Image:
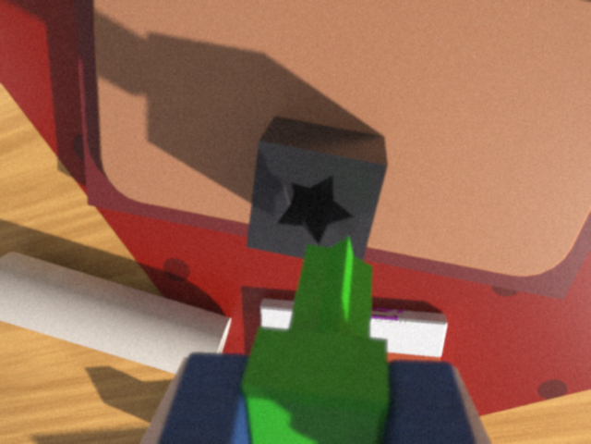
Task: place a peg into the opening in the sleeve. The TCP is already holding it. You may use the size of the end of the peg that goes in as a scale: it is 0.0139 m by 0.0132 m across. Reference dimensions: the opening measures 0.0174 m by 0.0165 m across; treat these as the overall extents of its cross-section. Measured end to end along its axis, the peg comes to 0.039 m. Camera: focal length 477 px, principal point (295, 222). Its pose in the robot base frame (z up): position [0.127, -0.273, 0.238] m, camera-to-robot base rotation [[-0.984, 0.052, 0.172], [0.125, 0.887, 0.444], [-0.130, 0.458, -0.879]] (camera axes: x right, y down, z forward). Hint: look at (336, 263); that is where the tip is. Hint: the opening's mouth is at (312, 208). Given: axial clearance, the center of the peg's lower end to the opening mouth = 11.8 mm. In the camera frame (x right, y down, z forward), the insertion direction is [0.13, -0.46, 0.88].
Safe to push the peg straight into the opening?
No. Swing the peg's rear end 6° to the near side, pivoting on its tip. Twist it 9° clockwise, as seen from its rear end. Move the peg 7 mm left and 5 mm to the near side. Then push it straight in.

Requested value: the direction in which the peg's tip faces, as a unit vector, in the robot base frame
[-0.04, -0.11, -0.99]

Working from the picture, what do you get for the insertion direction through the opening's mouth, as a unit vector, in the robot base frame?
[0.00, 0.00, -1.00]

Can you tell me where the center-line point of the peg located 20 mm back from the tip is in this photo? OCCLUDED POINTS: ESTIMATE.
(326, 337)

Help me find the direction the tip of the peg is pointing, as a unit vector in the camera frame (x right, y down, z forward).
[0.15, -0.55, 0.82]

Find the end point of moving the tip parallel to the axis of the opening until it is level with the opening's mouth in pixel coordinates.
(339, 235)
